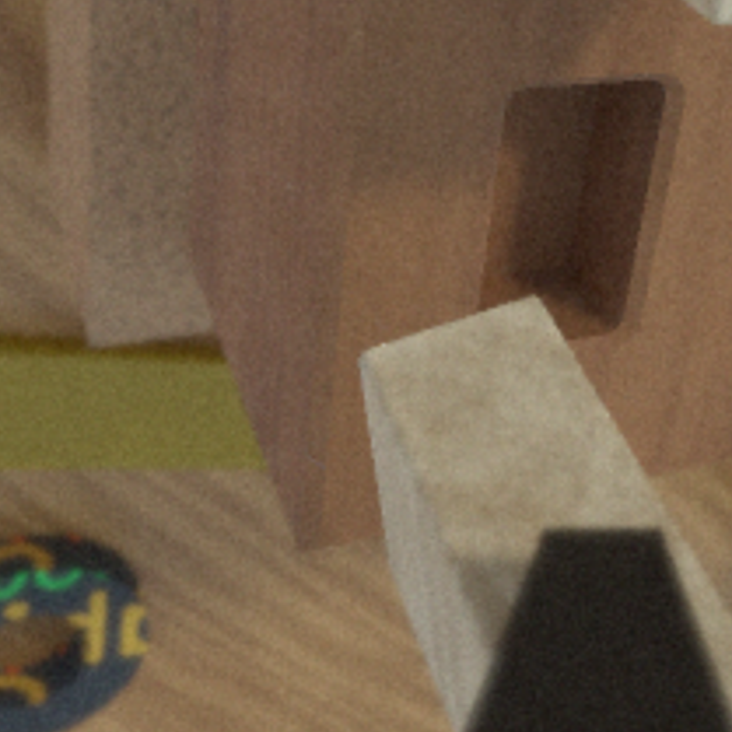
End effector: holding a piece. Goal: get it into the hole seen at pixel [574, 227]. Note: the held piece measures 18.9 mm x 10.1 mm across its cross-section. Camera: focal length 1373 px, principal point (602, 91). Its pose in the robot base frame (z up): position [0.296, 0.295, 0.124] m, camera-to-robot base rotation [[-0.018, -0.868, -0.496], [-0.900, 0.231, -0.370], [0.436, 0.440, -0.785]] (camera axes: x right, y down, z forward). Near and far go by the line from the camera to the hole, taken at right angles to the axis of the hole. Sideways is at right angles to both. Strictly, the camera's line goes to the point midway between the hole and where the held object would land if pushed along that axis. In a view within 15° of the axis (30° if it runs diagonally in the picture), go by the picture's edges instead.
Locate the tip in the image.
(459, 436)
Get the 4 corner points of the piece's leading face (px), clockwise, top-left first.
(364, 350), (530, 296), (539, 507), (395, 562)
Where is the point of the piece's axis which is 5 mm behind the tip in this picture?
(491, 503)
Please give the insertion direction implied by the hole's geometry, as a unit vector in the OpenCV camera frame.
[-0.44, -0.44, 0.79]
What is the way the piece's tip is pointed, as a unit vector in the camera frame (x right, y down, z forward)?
[-0.42, -0.54, 0.73]
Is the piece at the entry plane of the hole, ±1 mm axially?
no
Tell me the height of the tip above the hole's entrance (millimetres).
13.6
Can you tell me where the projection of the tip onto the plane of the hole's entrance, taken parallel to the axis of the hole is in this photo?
(384, 301)
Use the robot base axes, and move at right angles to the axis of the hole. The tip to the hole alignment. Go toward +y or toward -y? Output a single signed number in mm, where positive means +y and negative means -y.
-13.5
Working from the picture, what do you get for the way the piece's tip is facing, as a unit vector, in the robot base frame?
[0.11, -0.02, -0.99]
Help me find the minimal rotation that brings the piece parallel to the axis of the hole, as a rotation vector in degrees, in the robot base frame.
[1, 6, 0]
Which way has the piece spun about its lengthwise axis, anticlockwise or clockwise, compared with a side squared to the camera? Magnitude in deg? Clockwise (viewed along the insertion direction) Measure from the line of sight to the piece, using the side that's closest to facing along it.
13.0° clockwise
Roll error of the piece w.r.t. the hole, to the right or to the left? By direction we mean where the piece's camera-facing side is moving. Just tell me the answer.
left
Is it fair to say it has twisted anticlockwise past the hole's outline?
Yes
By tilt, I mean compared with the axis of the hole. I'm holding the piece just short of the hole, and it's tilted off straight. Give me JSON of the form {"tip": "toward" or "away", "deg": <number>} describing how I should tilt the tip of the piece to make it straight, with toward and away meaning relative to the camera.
{"tip": "away", "deg": 5.5}
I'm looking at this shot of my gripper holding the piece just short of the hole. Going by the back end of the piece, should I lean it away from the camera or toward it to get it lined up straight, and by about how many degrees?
Toward the camera, 5.5°
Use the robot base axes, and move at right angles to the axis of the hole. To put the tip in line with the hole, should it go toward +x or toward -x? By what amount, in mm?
1.4 mm +x
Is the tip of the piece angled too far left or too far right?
Too far right
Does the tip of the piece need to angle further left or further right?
Further left
